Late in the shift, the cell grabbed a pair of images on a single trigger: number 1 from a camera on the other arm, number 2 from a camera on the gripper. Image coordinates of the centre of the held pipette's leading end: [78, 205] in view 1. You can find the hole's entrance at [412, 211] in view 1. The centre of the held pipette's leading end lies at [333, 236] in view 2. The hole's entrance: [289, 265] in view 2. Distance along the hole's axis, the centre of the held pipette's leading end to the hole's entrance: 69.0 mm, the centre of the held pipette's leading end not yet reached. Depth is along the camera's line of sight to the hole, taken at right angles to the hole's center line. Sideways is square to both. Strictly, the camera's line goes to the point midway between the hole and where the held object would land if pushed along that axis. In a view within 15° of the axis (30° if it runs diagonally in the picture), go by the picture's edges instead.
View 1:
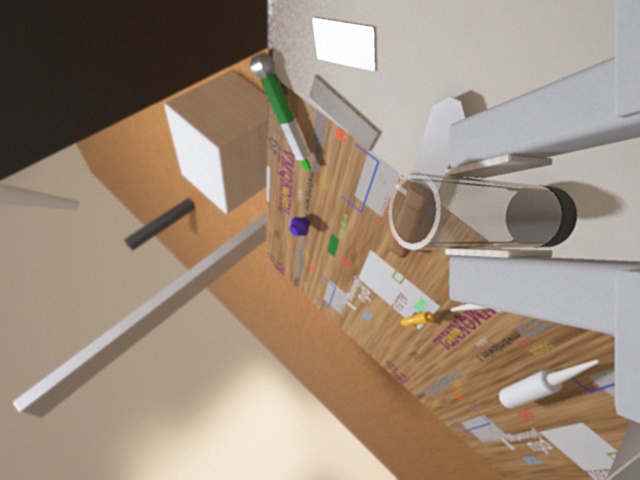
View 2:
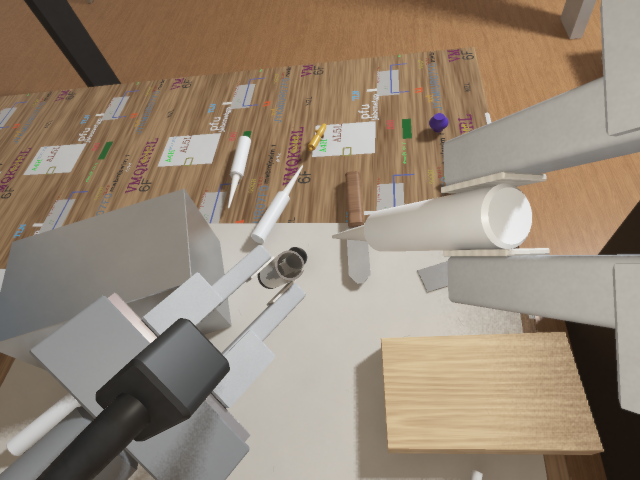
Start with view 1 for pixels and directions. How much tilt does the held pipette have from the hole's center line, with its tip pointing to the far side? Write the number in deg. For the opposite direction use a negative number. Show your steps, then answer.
Tip at [78, 205]
10 mm back along its center line: [1, 193]
If it were straight, that would be at [1, 203]
The difference has a component of 1.5 px to the near side
At about 1.47 px/mm, that's 1.5 / 1.47 = 1.0 mm
Its back end leans asin(1.0 / 10) = 6° that way, so its tip points to the far side
So: 6
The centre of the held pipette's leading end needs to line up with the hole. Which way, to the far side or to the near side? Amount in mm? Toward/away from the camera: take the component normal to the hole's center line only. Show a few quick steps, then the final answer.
View 1: tip at [78, 205], hole at [412, 211]
View 2: tip at [333, 236], hole at [289, 265]
Let g be the gap along the axis, d the offset away from view 1's camera, and s the offset downward in view 1
s ≈ 1.5 mm
In view 1 it looks 53.3 mm out along the axis: 0.75 g + 0.66 d - 0.01 s = 53.3
In view 2 it looks 23.3 mm out along the axis: 0.31 g + 0.94 d - 0.15 s = 23.3
Solving: g = 69.1 mm, d = 2.2 mm
So: 2.2 mm to the near side
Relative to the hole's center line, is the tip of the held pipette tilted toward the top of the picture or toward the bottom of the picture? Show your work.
Tip at [78, 205]
10 mm back along its center line: [1, 193]
If it were straight, that would be at [1, 203]
The difference has a component of 9.4 px toward the top of the picture
At about 6.65 px/mm, that's 9.4 / 6.65 = 1.4 mm
Its back end leans asin(1.4 / 10) = 8° that way, so its tip points toward the bottom of the picture
So: down
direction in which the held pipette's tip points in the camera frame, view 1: [0.82, 0.13, 0.56]
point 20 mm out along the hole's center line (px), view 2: [299, 259]
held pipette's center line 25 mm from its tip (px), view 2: [357, 233]
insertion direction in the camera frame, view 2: [-0.34, 0.21, 0.92]
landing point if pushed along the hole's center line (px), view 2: [290, 261]
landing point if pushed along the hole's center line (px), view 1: [406, 217]
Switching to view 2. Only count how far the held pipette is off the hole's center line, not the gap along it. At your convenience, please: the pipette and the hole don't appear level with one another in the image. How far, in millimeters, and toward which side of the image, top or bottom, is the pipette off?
Toward the top, 1.7 mm
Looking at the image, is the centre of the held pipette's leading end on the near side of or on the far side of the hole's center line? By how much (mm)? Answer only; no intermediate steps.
1.7 mm to the far side
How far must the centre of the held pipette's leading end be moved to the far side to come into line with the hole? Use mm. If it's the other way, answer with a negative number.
-1.7
